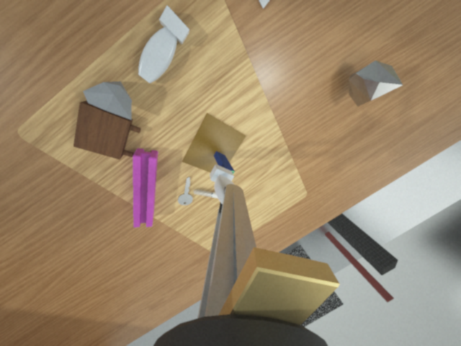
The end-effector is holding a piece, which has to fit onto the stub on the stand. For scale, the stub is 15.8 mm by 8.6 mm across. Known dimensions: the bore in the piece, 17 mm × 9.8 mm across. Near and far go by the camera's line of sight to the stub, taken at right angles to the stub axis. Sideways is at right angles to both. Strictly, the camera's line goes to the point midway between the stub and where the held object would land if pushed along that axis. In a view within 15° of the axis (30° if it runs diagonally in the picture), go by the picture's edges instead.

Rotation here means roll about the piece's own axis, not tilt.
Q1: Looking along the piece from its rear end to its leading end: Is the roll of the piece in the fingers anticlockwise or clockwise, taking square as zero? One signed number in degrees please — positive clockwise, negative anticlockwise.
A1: 14

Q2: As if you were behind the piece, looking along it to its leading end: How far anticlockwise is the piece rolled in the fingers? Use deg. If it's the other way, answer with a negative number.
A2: -14

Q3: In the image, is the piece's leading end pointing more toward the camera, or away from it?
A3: Away
